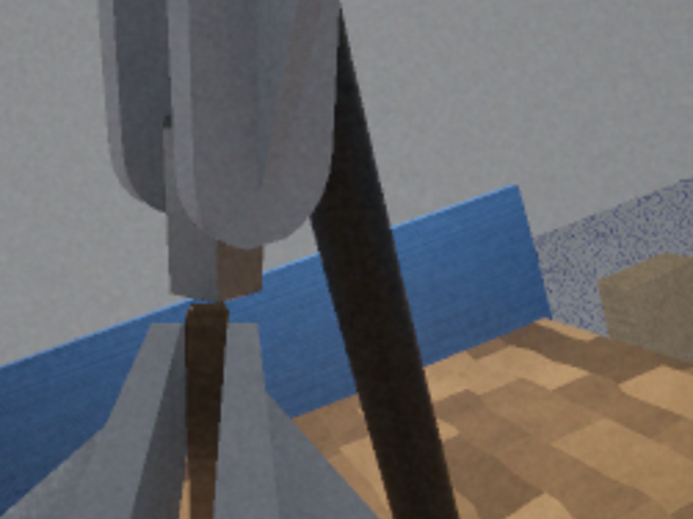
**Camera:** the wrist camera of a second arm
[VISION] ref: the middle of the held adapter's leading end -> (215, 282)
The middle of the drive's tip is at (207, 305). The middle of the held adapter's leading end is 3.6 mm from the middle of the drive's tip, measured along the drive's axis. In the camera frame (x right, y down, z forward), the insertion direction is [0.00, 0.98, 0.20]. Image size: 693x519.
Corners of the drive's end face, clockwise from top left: (190, 302), (225, 302), (224, 309), (188, 309)
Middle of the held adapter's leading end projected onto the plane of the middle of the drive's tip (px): (215, 306)
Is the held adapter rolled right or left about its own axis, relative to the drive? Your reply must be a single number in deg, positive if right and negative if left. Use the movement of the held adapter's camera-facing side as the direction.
-25.8
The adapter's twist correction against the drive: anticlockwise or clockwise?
The twist correction is anticlockwise.
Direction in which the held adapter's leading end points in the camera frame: [0.01, 0.91, 0.42]
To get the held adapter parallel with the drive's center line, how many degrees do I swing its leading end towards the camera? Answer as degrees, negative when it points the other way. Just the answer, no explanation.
+13.1
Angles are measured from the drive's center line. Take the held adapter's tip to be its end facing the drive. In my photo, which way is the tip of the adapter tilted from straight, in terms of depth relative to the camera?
Away from the camera
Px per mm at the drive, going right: 6.7
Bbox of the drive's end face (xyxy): [188, 302, 225, 309]
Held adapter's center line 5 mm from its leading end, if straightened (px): (215, 248)
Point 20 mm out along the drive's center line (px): (206, 170)
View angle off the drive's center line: 77.5°
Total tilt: 13.2°
